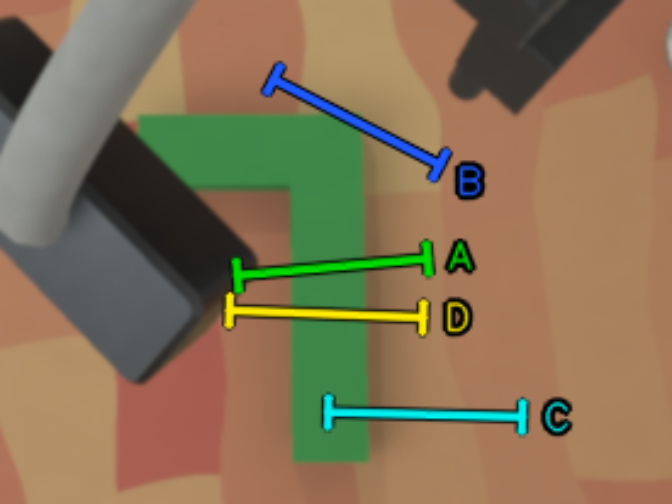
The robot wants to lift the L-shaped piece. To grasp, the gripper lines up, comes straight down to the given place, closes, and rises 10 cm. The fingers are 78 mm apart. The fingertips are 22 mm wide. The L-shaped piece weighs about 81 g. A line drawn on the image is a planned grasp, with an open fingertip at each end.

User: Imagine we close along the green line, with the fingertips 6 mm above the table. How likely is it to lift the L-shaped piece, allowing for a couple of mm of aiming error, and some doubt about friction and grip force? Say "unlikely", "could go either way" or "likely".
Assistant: likely
